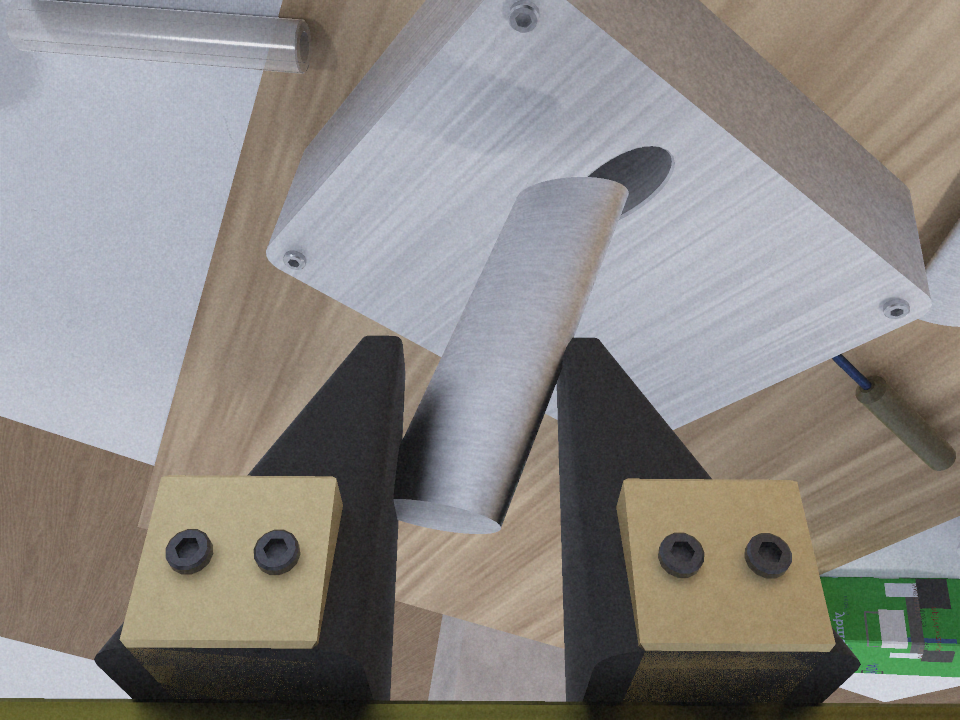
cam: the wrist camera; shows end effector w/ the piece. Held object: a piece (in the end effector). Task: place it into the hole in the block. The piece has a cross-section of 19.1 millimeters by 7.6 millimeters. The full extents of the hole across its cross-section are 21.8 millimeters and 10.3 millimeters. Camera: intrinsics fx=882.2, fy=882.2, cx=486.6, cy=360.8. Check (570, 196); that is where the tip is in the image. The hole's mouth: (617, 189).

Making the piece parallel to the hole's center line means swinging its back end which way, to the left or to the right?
right
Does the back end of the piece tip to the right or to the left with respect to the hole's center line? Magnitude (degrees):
left, 12.5°
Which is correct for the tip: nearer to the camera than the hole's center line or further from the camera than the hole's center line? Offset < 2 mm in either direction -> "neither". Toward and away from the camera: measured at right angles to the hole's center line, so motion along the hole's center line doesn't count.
nearer
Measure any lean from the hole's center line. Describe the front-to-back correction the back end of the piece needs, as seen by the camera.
Leaning toward the camera
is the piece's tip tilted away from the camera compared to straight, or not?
no
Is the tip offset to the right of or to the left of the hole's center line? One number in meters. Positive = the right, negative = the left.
-0.0072
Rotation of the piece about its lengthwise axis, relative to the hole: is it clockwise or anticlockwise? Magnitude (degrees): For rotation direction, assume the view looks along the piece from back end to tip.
clockwise, 25.3°
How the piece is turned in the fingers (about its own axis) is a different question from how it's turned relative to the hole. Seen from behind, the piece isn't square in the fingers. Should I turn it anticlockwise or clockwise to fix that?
clockwise
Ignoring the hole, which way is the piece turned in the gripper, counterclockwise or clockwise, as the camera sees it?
It's turned counterclockwise in the gripper.
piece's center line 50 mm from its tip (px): (449, 479)
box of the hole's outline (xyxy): [567, 148, 671, 226]
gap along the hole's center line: 0.0101 m
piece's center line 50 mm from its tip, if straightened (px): (535, 489)
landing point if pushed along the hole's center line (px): (575, 152)
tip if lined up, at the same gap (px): (613, 233)
